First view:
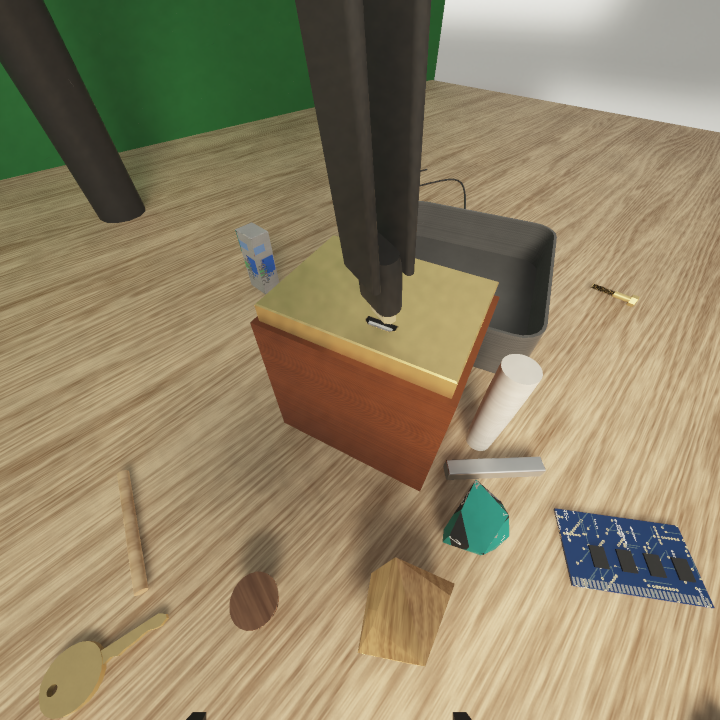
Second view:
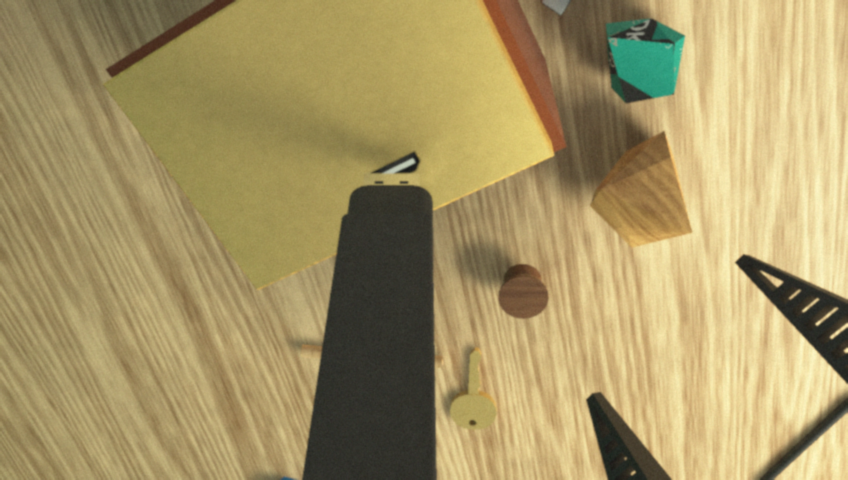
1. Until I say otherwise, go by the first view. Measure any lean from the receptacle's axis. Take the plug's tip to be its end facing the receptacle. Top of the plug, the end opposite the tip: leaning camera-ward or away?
Camera-ward
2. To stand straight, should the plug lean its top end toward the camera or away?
away
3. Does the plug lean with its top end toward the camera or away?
toward
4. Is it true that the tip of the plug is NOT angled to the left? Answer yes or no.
yes
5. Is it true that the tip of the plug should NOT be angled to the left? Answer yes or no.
no
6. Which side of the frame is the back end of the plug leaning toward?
Left
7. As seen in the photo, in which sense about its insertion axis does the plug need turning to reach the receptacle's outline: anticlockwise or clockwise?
anticlockwise
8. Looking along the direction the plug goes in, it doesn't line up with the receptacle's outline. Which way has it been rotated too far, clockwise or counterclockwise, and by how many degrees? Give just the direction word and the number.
clockwise 29.4
